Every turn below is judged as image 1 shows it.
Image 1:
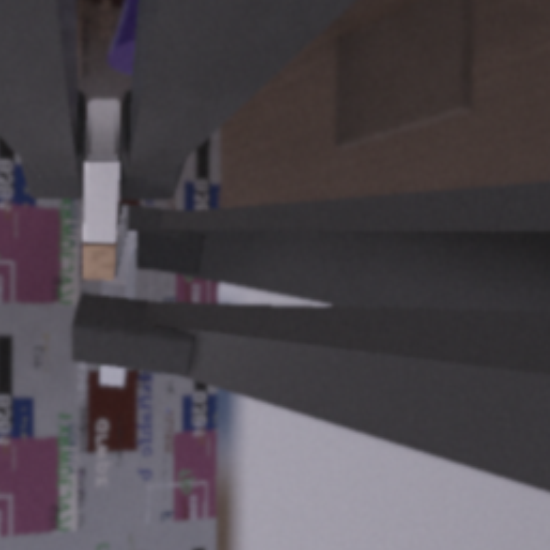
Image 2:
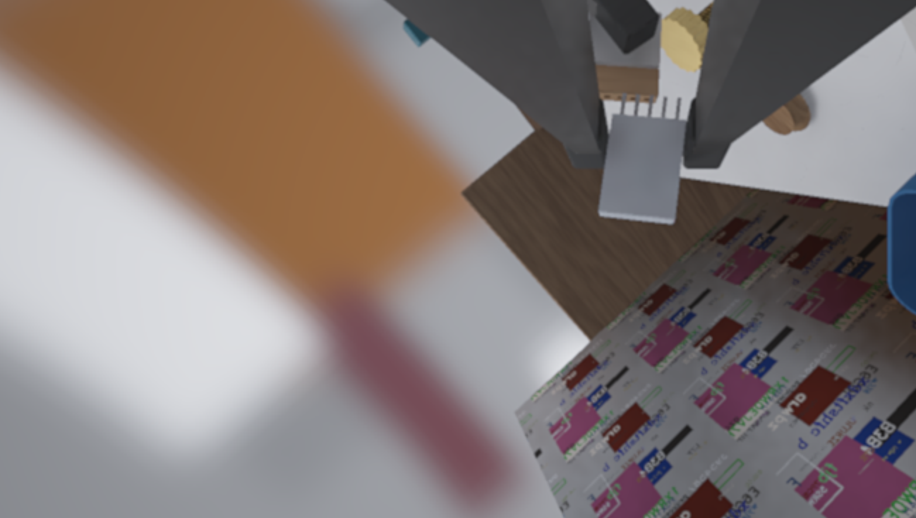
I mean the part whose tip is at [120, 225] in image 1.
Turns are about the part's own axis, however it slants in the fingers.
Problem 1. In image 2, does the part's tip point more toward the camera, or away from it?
away
